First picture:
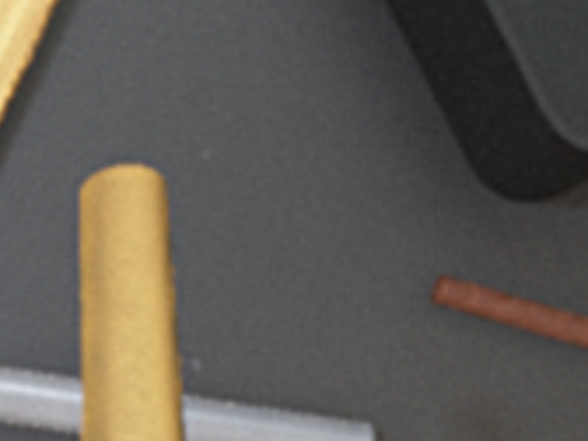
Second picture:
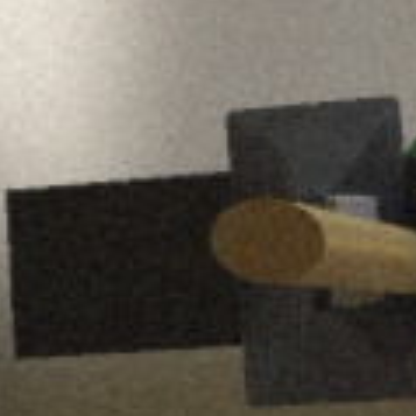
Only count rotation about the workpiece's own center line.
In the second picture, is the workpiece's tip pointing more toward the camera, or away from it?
toward
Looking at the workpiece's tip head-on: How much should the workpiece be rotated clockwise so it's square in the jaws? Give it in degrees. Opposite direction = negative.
-8
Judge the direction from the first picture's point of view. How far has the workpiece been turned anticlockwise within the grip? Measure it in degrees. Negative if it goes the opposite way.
8
